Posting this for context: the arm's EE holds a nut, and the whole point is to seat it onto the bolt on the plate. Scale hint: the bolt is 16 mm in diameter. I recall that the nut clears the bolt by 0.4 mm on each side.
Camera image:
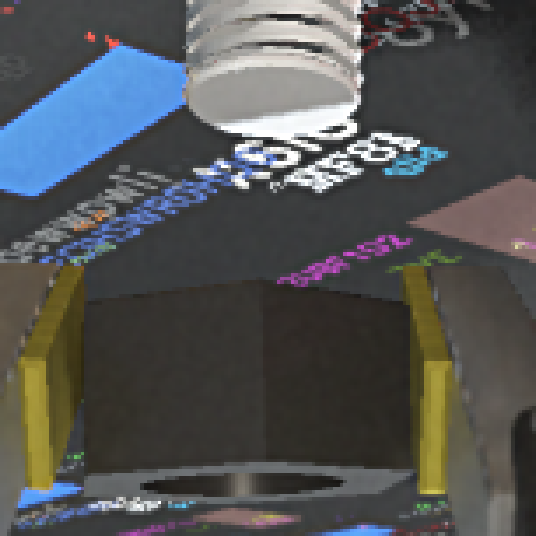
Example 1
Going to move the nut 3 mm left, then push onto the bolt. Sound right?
Not yet. That move goes the wrong way. Tilt the nut's tail end 2° left and 5° towards the camera, pivoting on its leading end. Shift the nut 3 mm right. Then slide it straight on.
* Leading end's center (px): x=238, y=321
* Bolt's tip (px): x=272, y=103
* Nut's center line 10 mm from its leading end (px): x=241, y=441
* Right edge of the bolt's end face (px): x=355, y=104
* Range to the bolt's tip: 13.4 cm
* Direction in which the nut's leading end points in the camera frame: [-0.04, -0.98, 0.20]
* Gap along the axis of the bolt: 20 mm
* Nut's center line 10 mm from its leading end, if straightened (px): x=236, y=439
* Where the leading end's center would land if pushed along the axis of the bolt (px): x=242, y=102
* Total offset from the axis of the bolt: 3 mm
